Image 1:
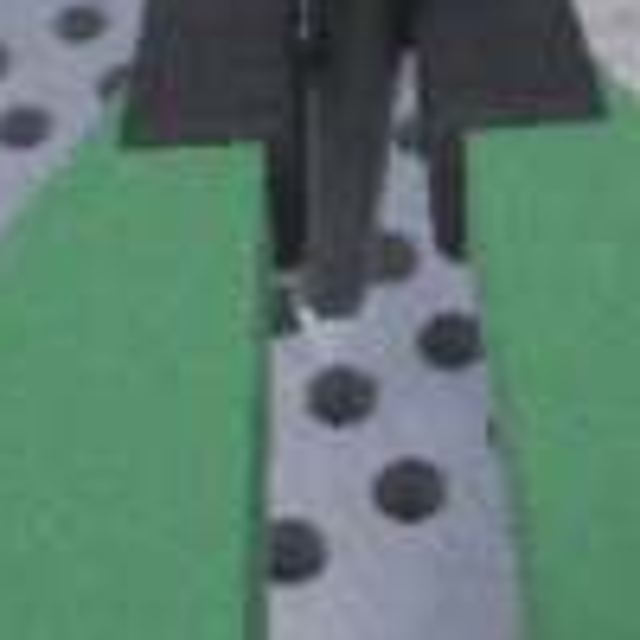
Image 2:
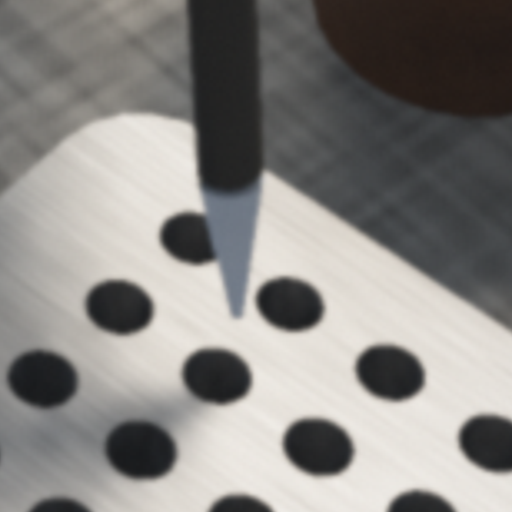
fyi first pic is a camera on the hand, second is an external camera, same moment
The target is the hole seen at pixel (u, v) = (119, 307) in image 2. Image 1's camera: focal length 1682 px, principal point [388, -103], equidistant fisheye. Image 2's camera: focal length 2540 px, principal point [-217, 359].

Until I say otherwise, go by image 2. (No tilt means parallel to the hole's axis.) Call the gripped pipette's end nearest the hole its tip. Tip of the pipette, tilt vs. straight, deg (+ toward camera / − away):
11°

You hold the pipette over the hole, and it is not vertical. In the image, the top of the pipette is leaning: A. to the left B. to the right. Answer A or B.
A

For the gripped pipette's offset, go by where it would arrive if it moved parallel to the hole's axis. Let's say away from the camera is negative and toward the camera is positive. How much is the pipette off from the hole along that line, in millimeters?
+4 mm

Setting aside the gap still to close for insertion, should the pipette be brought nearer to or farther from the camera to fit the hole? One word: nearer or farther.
farther

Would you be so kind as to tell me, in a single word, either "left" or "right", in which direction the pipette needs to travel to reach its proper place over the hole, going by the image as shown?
left

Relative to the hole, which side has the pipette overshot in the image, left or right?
Right
